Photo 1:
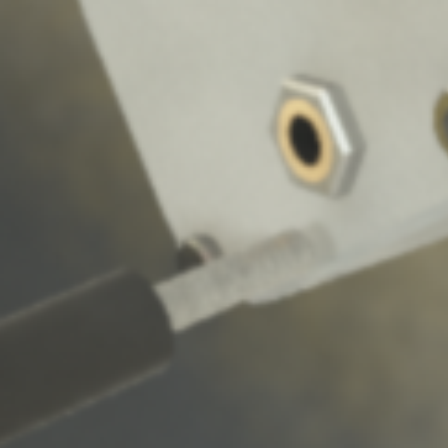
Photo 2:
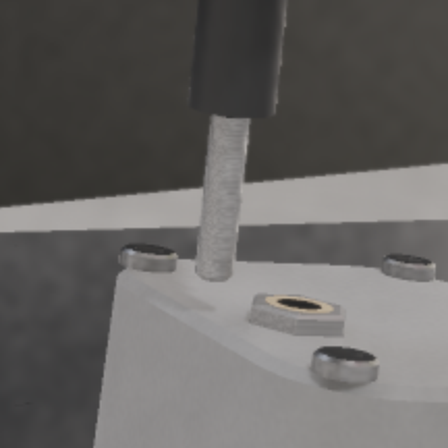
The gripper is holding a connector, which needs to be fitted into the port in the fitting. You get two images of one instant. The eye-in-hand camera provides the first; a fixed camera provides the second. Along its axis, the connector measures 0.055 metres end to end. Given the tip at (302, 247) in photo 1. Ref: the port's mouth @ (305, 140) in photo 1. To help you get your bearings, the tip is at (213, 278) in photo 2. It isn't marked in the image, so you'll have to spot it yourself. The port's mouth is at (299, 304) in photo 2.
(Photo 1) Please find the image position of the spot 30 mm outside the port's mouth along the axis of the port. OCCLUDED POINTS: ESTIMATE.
(2, 240)

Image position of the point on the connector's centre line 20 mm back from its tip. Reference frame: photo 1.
(120, 328)

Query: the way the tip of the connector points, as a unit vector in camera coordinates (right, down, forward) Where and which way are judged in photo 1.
[0.83, -0.35, 0.44]

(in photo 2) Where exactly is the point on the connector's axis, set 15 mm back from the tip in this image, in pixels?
(228, 137)

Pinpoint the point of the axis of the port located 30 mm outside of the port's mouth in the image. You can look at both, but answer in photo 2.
(340, 18)

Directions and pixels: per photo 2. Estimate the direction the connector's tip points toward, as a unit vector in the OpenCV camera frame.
[-0.11, 0.98, 0.16]

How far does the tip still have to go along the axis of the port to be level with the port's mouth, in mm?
2 mm

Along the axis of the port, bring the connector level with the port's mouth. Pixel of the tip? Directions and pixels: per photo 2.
(211, 293)

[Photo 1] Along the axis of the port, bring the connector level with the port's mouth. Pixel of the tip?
(317, 242)

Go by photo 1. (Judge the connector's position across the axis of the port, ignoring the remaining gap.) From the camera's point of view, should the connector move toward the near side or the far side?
Toward the near side.

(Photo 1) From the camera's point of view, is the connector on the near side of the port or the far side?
The far side.

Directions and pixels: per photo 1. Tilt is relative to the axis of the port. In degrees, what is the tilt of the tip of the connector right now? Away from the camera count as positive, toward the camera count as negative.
+4°

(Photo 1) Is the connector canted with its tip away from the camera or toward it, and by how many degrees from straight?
Tip away from the camera, 4°

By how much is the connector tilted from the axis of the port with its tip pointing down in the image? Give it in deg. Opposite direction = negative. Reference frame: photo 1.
-4

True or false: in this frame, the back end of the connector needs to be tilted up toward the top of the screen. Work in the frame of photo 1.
True
